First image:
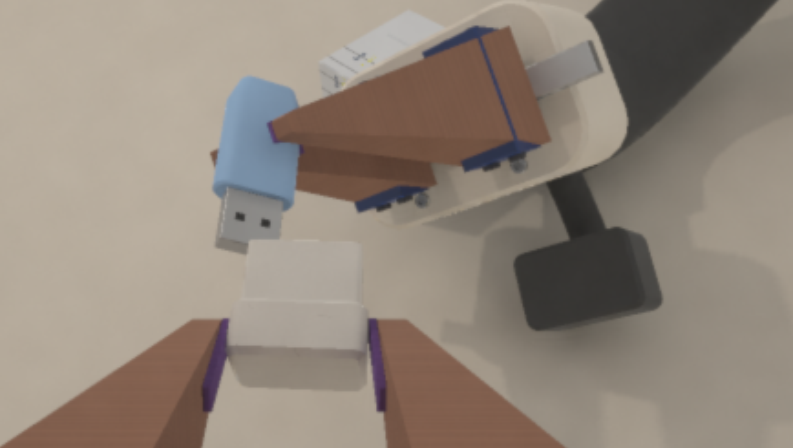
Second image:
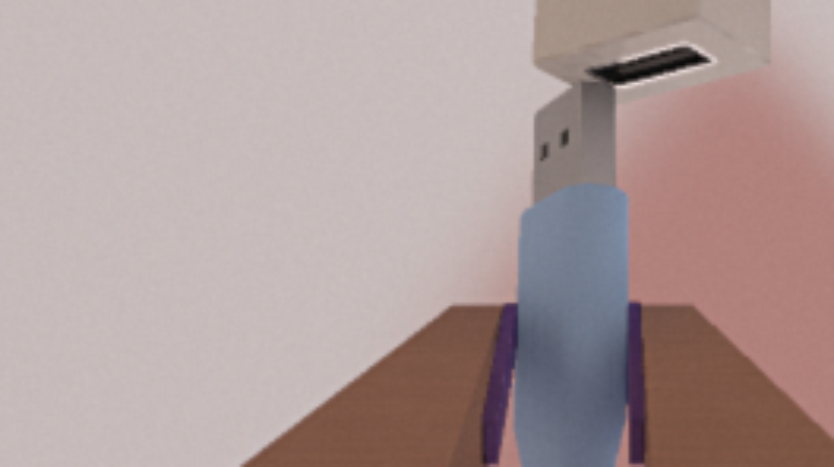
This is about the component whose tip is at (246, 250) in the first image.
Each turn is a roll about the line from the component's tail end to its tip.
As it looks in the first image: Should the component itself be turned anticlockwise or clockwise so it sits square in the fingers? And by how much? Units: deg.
27° clockwise

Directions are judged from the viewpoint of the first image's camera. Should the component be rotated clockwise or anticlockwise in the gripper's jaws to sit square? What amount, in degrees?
27° clockwise

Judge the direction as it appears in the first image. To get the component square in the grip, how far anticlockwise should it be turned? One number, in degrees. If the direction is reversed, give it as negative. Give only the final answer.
-27

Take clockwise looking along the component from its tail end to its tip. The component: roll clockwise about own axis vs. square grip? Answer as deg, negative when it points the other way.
+27

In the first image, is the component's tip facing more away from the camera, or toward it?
toward
